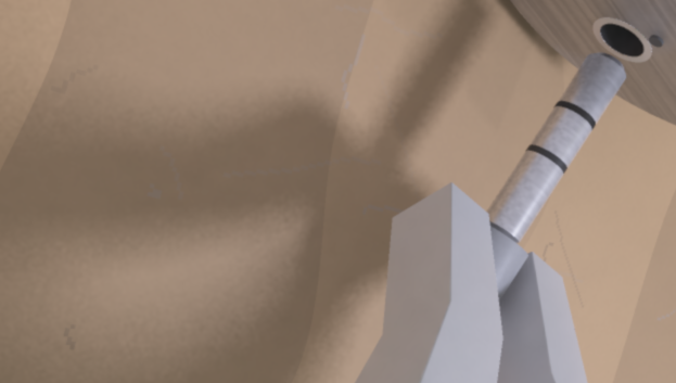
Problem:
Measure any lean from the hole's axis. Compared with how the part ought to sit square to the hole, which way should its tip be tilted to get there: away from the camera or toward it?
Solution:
Away from the camera
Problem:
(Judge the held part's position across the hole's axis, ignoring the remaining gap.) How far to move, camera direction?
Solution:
1.9 mm toward the camera.
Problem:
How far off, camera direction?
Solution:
1.9 mm too far from the camera.
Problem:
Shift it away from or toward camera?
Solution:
Toward
